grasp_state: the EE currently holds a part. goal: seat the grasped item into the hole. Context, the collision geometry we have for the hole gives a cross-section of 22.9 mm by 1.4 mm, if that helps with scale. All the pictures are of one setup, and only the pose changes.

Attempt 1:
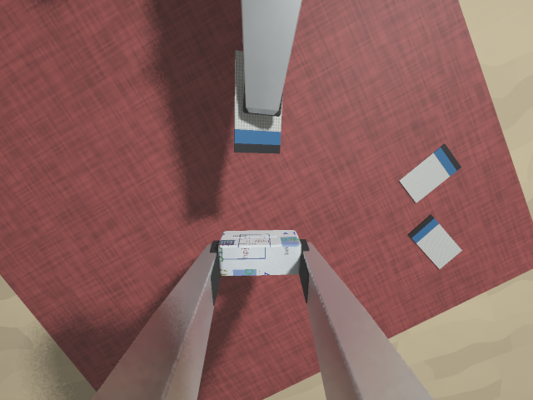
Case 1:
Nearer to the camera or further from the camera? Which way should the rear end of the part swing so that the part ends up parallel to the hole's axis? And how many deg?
nearer, 1°

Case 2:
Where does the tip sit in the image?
[257, 153]

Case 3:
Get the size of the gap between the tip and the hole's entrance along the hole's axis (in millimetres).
43.8 mm

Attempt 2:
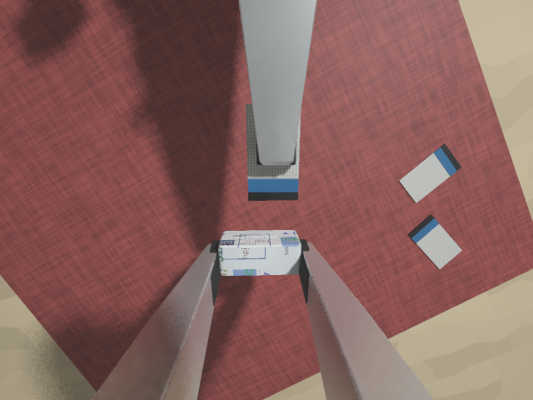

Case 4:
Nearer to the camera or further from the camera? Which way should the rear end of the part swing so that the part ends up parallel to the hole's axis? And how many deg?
further, 3°

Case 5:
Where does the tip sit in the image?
[273, 200]

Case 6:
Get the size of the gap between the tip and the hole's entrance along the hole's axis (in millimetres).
23.1 mm

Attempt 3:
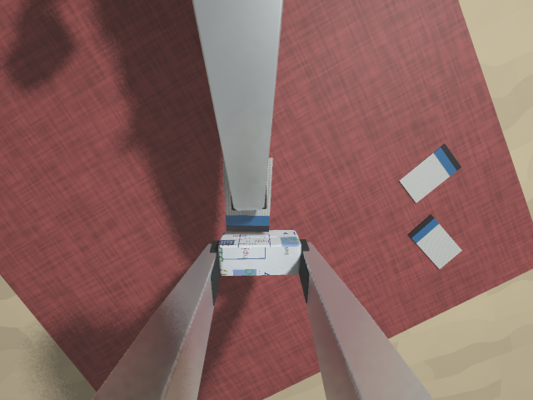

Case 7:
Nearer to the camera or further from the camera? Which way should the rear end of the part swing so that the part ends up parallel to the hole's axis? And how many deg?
further, 16°

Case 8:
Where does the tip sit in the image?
[247, 231]

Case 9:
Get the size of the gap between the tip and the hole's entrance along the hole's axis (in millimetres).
2.8 mm

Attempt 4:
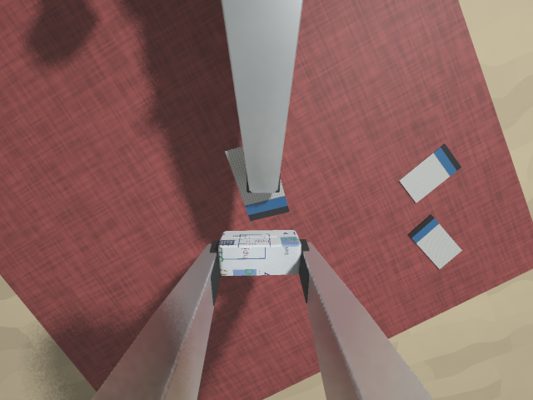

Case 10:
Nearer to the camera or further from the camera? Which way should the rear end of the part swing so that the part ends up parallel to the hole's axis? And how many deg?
further, 11°

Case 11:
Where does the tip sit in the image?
[269, 216]

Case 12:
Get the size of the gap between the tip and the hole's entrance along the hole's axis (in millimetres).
8.7 mm

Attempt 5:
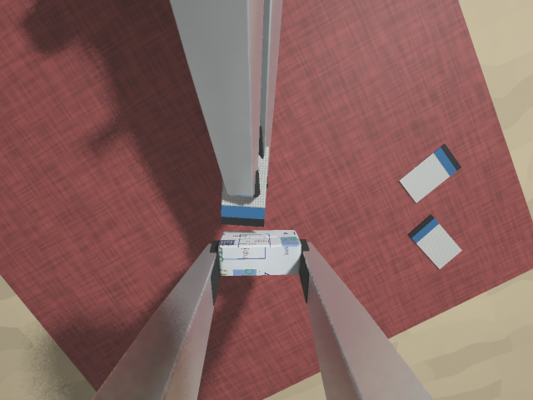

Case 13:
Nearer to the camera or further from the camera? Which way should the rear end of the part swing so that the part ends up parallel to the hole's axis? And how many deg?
nearer, 8°

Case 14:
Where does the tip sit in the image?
[242, 225]

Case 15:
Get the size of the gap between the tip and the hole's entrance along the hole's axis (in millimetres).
6.6 mm

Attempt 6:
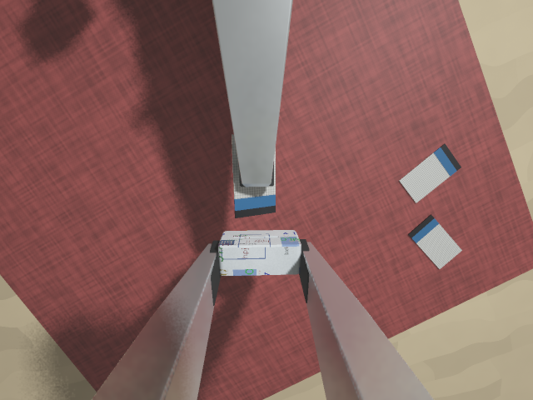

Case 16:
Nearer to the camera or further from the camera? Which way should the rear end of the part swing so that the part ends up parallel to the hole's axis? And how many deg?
further, 2°

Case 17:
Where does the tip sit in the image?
[255, 215]

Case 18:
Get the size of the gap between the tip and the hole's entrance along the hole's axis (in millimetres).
11.5 mm

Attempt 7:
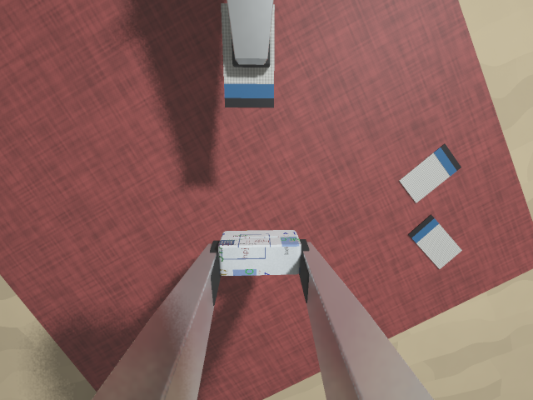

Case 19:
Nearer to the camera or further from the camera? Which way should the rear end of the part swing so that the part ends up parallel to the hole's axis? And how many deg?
0°

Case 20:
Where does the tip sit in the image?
[249, 107]

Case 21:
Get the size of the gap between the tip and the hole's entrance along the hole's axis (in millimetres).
64.1 mm

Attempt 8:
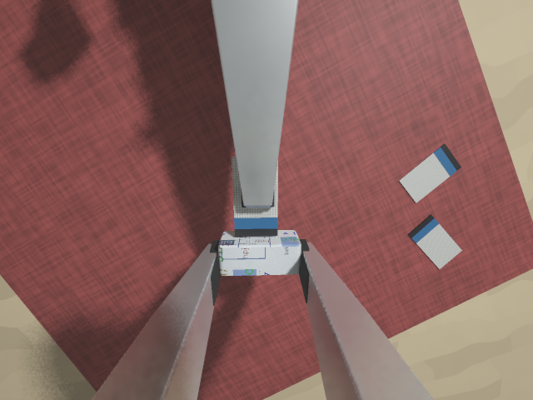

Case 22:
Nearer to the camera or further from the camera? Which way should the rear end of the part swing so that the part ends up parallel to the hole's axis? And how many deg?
0°

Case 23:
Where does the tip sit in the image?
[256, 235]

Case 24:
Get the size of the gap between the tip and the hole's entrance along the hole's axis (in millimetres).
0.9 mm
